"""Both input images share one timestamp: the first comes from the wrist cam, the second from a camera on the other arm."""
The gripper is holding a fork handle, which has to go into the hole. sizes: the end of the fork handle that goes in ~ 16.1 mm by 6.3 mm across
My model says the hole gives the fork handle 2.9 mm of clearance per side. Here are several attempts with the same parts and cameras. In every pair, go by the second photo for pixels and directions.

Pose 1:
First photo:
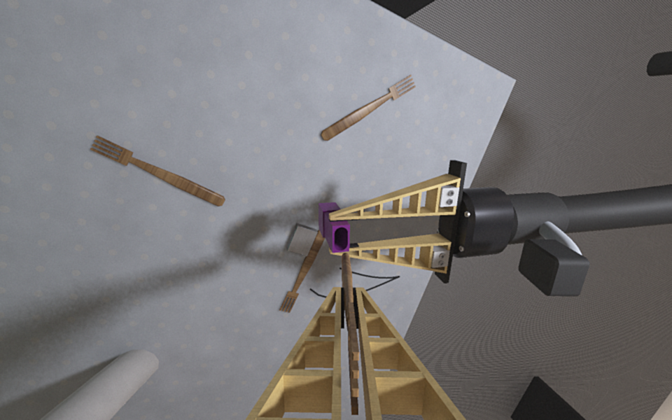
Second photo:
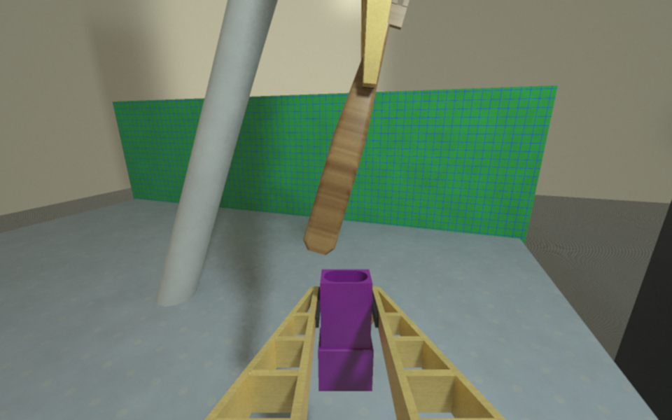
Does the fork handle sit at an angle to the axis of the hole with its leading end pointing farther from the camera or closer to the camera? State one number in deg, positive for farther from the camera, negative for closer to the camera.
-14
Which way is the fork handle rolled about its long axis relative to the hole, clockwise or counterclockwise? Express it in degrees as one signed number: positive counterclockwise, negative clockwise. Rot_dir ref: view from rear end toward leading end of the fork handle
-2
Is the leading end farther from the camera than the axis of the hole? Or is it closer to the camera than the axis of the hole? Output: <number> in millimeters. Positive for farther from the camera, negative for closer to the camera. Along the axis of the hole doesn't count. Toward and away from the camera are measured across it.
-0.2
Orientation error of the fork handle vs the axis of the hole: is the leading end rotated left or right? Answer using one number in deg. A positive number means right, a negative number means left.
-16
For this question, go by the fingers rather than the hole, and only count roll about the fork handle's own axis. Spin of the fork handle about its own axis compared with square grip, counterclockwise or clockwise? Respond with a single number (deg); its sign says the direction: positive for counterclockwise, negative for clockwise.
0
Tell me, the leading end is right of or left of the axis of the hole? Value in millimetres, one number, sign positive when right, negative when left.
-14.4
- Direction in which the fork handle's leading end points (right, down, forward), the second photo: [-0.28, 0.96, 0.00]

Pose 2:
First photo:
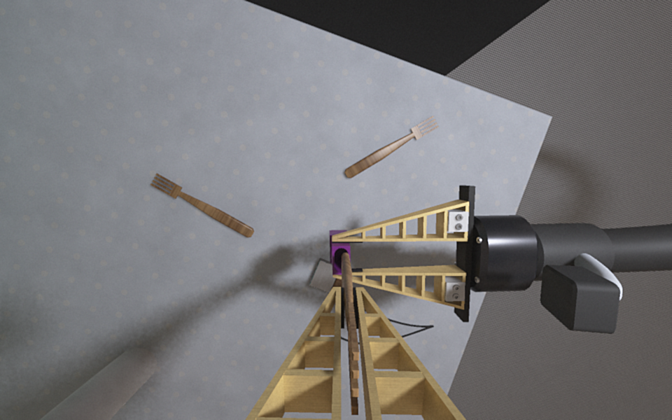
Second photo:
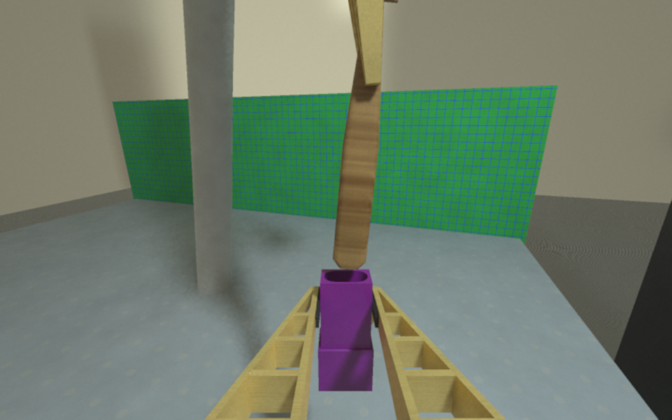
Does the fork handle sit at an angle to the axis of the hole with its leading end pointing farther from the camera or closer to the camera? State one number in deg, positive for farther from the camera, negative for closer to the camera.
-3
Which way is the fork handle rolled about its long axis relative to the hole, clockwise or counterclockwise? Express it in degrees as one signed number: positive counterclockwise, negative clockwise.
-2
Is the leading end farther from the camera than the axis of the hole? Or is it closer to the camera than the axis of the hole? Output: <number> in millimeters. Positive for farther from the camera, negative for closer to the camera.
-2.9
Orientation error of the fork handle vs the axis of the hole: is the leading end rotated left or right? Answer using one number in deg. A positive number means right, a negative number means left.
-5
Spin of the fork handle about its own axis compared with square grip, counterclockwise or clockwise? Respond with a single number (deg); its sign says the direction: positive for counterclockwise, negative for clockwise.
0
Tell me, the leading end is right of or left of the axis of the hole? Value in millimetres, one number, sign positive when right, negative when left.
1.3
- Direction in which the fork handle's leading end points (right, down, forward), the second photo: [-0.09, 0.98, 0.19]

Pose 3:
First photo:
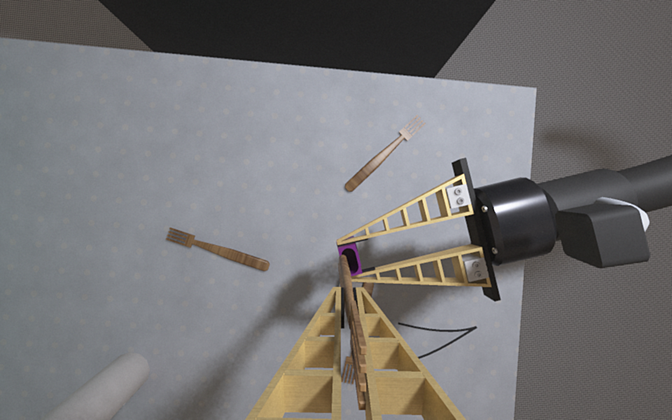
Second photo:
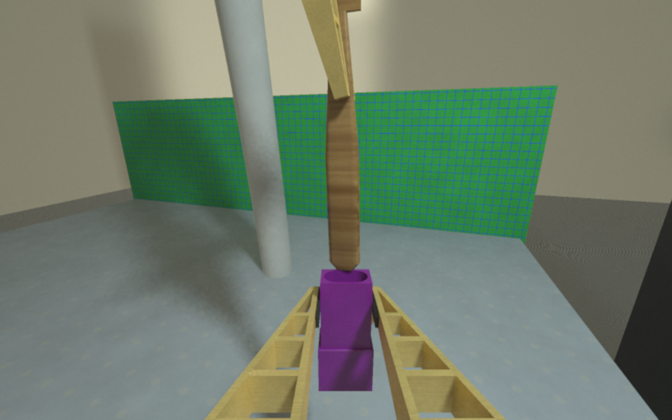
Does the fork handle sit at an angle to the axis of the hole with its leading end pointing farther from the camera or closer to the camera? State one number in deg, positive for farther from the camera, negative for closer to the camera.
2
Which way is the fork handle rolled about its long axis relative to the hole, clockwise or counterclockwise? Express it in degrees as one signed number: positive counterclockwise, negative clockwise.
-14
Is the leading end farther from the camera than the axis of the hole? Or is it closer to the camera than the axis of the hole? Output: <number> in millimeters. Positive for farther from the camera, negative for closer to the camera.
6.7
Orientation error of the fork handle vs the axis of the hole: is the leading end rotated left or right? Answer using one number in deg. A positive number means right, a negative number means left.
2
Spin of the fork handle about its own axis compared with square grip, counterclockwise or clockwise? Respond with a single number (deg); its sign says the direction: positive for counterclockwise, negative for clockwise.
0
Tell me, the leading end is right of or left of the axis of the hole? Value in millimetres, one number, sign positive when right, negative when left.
-0.6
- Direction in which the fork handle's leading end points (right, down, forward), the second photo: [0.03, 0.96, 0.27]

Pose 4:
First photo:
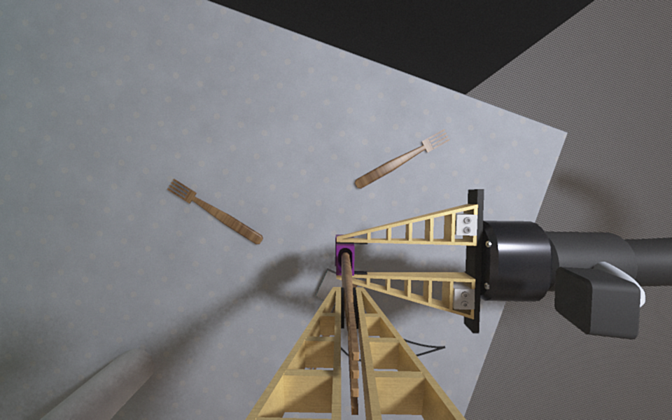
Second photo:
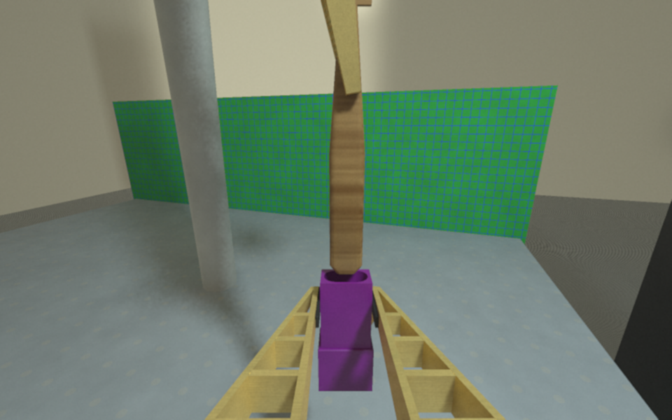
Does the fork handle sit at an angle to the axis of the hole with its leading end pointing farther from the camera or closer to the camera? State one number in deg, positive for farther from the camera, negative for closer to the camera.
0
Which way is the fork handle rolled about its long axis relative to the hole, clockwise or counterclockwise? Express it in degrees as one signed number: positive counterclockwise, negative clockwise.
0
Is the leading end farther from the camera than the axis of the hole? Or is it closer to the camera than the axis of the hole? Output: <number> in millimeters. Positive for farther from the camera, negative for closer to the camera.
0.0
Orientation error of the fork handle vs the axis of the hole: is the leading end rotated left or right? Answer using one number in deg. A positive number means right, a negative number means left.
0
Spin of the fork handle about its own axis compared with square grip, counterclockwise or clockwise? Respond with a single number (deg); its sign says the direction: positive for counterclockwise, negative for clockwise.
0
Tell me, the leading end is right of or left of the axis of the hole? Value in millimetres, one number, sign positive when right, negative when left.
0.0
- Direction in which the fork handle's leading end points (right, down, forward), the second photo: [0.00, 0.97, 0.24]
